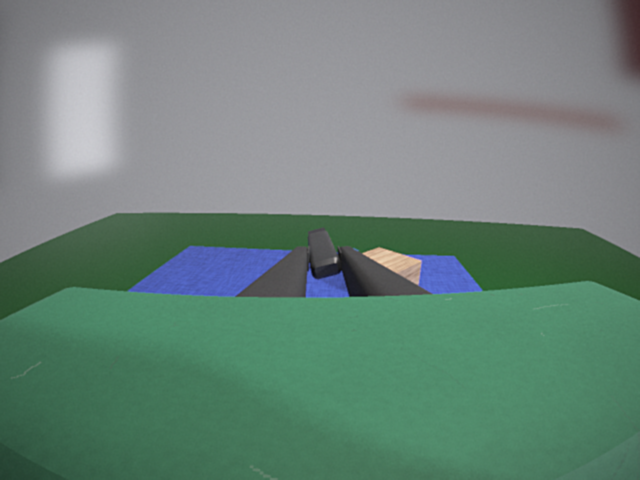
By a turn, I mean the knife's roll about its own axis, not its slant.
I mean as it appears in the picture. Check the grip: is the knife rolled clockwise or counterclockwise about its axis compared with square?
Counterclockwise
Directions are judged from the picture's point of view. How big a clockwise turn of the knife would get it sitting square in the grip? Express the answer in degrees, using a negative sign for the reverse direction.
14
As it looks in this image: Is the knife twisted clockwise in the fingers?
No
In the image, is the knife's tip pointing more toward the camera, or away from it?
Away
